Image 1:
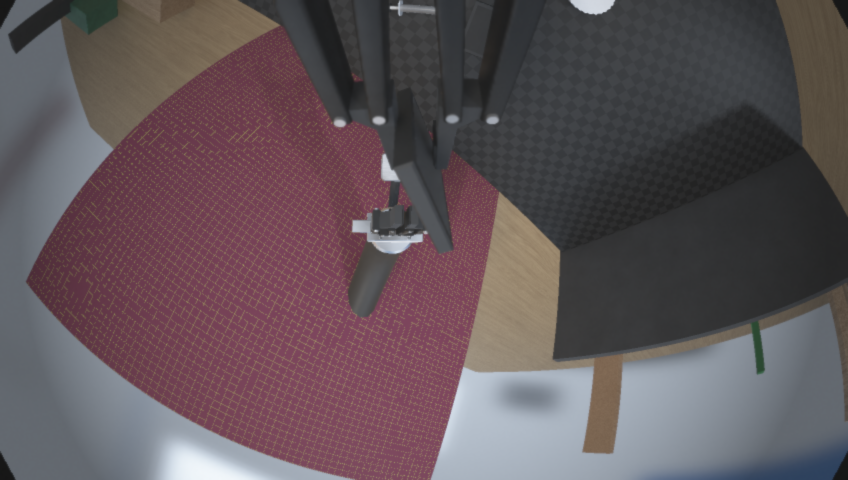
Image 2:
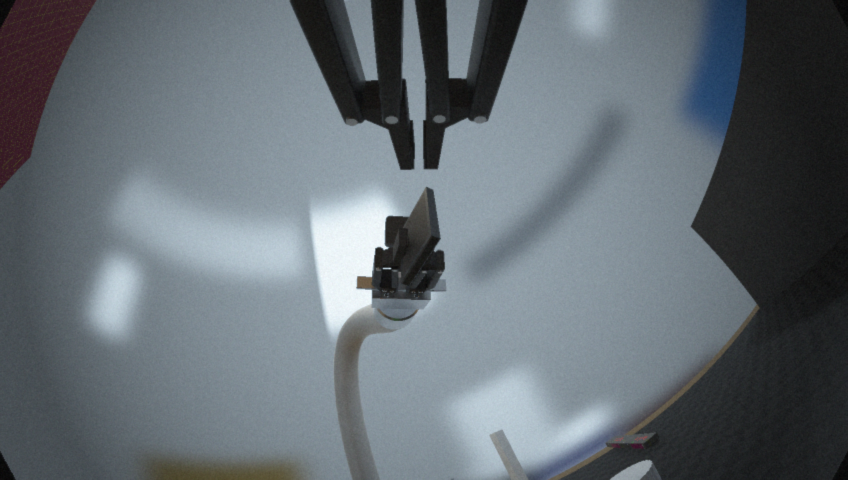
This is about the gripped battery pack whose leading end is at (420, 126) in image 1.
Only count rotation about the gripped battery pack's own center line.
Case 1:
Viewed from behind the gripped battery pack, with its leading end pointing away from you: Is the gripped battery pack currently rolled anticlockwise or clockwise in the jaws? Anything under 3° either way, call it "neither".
Anticlockwise
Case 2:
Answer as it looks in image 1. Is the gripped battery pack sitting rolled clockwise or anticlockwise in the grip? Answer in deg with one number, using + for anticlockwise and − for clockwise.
+19
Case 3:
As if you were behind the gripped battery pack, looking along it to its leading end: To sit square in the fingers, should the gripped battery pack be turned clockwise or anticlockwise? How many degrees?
19° clockwise
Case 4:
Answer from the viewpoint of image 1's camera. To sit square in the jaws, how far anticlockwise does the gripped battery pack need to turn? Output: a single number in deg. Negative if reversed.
-19
